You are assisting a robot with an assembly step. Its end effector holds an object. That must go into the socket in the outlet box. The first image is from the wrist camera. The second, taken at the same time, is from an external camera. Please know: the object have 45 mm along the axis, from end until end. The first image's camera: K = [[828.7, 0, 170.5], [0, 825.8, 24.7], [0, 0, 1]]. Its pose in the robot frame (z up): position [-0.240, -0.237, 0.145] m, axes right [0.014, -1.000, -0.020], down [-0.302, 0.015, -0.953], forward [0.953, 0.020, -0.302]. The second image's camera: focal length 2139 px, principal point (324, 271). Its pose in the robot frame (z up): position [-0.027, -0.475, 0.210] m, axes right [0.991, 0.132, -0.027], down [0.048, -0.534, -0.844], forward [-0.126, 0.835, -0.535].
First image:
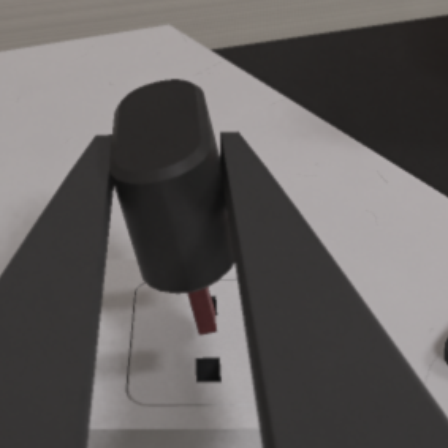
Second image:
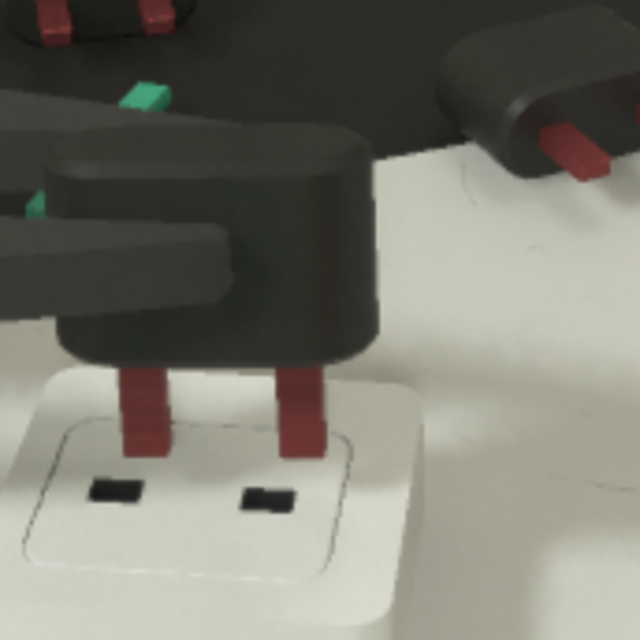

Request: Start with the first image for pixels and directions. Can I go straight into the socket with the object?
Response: No. Tilt the object's back end 12.3 degrees to the right and 2.9 degrees further from the camera, pivoting on its tip. Shift the object 5.3 mm nearer to the camera. Then guide it straight in.
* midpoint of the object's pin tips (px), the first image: (204, 292)
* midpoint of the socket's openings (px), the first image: (206, 335)
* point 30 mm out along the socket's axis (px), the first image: (205, 219)
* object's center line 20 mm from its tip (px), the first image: (184, 220)
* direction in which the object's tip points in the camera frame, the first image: [0.23, 0.91, 0.33]
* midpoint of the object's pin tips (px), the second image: (225, 454)
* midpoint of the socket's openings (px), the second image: (191, 495)
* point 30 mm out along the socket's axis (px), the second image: (178, 320)
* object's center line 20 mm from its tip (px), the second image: (217, 320)
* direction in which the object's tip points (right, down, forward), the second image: [0.04, 0.94, 0.34]
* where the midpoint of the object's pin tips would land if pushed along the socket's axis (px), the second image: (228, 496)
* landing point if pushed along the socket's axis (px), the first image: (205, 320)
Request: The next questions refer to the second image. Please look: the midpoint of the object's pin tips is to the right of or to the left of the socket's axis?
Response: right
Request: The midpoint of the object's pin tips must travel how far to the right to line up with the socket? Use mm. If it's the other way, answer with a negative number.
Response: -5.2
